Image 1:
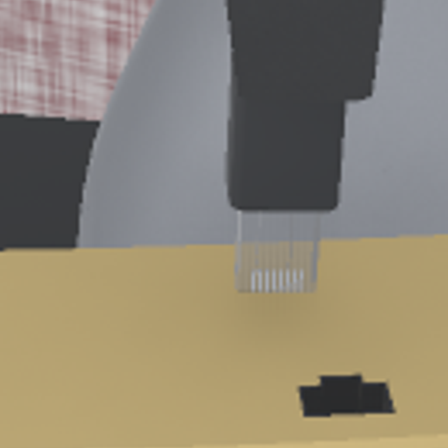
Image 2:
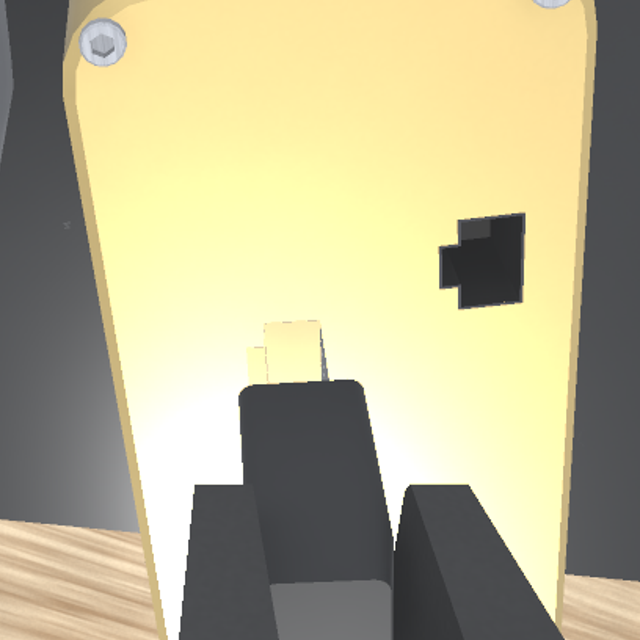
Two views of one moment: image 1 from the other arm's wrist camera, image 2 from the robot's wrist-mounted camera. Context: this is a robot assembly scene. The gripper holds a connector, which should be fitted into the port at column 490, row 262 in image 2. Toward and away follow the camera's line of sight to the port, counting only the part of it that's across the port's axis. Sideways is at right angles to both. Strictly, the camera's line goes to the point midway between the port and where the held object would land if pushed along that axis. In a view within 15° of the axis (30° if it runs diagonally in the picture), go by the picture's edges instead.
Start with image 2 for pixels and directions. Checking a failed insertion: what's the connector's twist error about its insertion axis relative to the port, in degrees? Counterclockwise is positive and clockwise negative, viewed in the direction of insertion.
-2°

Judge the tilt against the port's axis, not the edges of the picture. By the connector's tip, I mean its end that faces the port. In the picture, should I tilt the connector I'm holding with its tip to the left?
Yes

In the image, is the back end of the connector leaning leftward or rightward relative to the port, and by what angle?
Leftward, 2°

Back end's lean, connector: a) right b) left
b

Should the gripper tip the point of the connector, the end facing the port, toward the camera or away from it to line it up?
Toward the camera

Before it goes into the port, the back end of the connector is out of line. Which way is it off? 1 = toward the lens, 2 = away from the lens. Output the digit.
1

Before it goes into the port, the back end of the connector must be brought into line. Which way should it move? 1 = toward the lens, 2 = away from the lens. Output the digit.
2

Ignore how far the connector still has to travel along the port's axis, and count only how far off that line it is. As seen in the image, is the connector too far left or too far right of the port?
Too far left

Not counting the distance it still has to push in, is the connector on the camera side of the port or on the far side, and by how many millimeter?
On the far side, 2.3 mm.

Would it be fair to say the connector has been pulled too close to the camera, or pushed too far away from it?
pushed

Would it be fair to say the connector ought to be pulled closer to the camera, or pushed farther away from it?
pulled
